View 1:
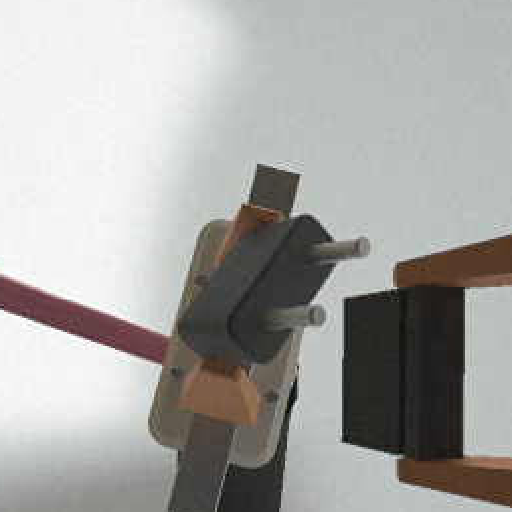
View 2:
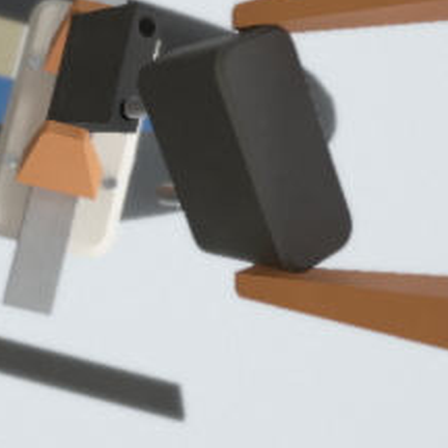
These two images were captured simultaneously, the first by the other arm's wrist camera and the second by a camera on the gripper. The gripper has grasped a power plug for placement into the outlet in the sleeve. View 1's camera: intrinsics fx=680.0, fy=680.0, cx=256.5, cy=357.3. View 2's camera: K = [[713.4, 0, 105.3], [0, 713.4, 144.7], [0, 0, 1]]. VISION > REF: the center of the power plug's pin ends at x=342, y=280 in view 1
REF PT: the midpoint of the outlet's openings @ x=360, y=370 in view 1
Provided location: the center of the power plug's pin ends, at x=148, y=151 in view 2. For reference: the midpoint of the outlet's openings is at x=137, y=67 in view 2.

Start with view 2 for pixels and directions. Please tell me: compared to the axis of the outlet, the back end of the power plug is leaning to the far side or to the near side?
near side
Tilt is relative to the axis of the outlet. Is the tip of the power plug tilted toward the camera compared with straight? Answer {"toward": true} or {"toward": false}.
{"toward": false}
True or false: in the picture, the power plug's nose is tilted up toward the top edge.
False
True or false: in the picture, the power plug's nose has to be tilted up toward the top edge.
True
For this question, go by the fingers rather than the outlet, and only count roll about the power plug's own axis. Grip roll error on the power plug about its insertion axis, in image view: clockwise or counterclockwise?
counterclockwise
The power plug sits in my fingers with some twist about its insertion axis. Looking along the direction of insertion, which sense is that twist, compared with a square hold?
Counterclockwise
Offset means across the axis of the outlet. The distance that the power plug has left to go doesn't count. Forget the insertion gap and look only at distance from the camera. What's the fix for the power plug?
Move it away from the camera.
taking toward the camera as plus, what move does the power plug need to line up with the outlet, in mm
-4.7 mm
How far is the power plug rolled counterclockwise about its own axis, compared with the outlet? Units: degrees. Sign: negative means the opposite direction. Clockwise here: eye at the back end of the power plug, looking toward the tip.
38
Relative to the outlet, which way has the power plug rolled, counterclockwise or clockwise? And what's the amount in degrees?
counterclockwise, 38°
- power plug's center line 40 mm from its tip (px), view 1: x=238, y=293
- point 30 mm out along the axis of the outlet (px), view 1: x=294, y=368
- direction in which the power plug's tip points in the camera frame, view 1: [0.55, 0.01, -0.83]
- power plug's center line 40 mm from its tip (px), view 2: x=273, y=149
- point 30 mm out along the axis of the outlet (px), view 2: x=241, y=58
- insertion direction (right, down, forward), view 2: [-0.60, -0.03, 0.80]
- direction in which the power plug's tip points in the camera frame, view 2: [-0.42, 0.01, 0.91]
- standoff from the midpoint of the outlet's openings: 9.0 mm
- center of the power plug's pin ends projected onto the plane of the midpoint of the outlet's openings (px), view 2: x=121, y=149
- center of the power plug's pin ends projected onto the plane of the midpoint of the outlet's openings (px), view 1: x=365, y=275
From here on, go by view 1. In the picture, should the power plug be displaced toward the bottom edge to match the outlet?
Yes
